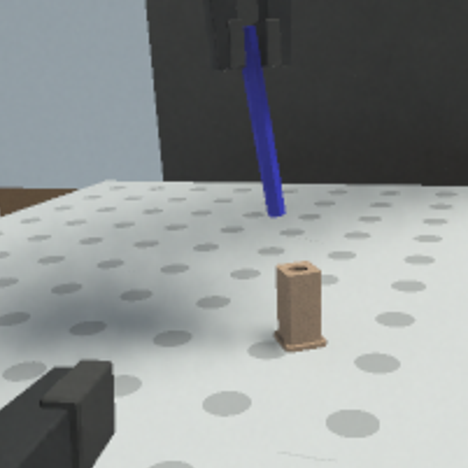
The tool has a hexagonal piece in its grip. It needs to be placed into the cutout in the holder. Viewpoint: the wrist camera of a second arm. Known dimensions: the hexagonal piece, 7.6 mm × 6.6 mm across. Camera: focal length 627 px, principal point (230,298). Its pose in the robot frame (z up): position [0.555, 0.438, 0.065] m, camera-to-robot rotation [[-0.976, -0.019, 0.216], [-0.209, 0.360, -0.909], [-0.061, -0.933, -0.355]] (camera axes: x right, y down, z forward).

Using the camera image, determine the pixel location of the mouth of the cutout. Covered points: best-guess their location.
(298,268)

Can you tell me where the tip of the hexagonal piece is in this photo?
(277,214)

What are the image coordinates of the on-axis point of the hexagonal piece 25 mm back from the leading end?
(266,155)

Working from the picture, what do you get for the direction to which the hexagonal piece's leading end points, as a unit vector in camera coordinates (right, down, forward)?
[0.19, 0.90, 0.40]

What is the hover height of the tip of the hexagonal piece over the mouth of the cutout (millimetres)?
24.7 mm

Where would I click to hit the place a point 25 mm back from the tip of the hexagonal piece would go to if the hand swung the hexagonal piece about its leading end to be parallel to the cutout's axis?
(274,153)

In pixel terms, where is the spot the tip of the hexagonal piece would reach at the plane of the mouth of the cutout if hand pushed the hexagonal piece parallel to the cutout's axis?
(278,271)

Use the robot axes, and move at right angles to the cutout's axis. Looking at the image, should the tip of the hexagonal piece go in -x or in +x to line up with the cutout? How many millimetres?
-x, 7.6 mm

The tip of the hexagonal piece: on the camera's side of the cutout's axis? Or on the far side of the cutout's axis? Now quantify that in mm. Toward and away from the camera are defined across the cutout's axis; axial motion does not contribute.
Unclear from this view: probably between 13.0 mm to the camera's side and 0.0 mm. A closer look or another angle would help.

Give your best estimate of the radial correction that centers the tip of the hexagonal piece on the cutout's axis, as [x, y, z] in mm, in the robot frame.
[-7.6, -4.7, 0.0]

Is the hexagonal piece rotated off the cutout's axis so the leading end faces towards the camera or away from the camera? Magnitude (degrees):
away, 4°

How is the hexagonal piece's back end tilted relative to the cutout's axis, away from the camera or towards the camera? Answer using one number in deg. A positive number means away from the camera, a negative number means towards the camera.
-4

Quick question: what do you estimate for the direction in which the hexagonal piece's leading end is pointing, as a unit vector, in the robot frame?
[-0.12, -0.08, -0.99]

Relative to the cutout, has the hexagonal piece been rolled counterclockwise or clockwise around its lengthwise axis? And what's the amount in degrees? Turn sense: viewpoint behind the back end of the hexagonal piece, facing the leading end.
Can't tell exactly from this view: somewhere between 17° clockwise and 42° counterclockwise. I'd look again from closer, or from another side.

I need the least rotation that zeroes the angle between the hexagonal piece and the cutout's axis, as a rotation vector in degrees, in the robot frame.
[4, -7, 0]
